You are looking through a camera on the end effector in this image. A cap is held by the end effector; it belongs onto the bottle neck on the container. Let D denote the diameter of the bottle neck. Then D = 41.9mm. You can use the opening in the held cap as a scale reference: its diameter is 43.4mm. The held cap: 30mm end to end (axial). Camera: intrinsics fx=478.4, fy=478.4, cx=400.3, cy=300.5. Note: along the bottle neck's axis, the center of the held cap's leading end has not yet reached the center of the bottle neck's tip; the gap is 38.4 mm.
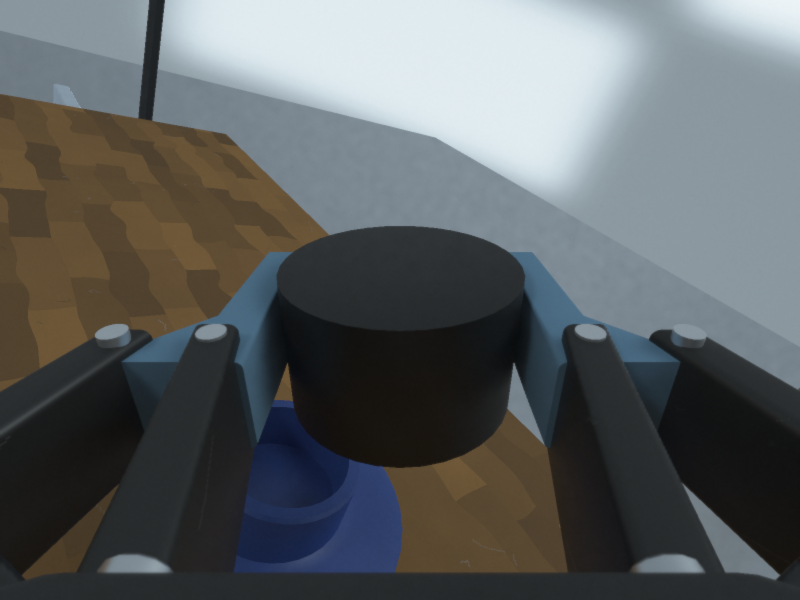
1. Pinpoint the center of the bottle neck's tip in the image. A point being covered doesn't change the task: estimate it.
(288, 452)
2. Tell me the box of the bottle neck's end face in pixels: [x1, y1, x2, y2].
[209, 400, 358, 518]
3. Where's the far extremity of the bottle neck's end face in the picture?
(311, 406)
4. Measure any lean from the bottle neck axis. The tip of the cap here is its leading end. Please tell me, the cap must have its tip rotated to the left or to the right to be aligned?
To the left.
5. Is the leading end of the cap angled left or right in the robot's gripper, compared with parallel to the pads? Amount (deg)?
0.0°
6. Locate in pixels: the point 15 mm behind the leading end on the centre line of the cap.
(400, 329)
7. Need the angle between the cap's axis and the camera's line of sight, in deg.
51.6
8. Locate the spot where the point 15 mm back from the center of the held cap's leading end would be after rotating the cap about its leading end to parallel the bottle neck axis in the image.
(424, 333)
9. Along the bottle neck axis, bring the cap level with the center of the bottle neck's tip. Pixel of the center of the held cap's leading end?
(351, 495)
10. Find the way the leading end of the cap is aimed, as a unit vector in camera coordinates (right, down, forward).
[0.00, 0.88, 0.47]
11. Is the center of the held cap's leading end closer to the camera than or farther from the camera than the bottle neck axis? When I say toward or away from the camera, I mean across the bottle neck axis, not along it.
closer
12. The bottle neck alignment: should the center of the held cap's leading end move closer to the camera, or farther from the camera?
farther
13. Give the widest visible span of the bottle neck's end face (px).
150
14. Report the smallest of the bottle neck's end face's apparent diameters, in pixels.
117
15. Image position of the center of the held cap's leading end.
(400, 386)
